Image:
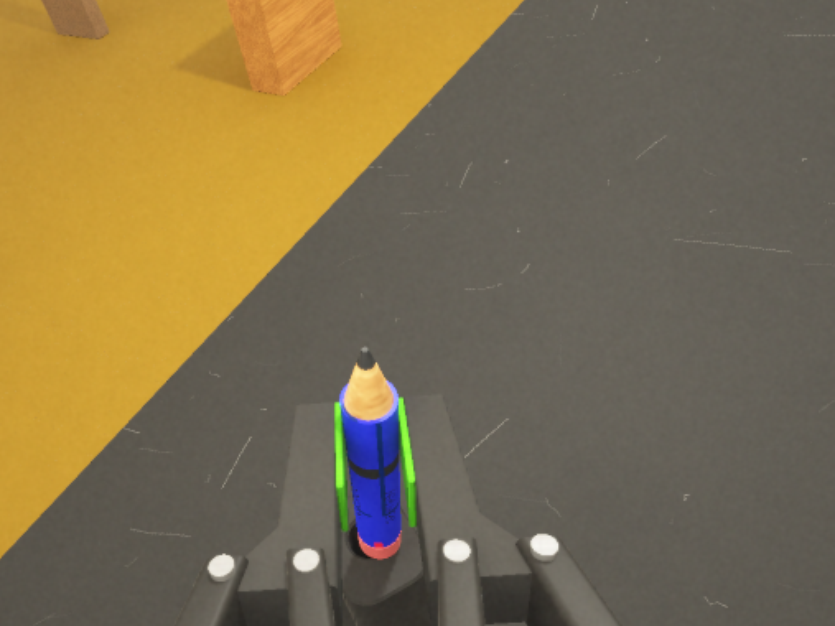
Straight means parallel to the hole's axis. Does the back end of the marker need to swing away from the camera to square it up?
Yes
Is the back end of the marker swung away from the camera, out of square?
No
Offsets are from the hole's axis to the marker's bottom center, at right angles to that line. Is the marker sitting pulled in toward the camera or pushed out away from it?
Pulled in toward the camera, 3.5 mm.
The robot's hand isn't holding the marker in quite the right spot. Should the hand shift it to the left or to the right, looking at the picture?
It should shift it to the left.
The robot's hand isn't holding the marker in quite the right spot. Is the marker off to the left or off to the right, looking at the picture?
It's off to the right.
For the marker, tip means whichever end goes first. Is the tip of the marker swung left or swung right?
It's swung left.
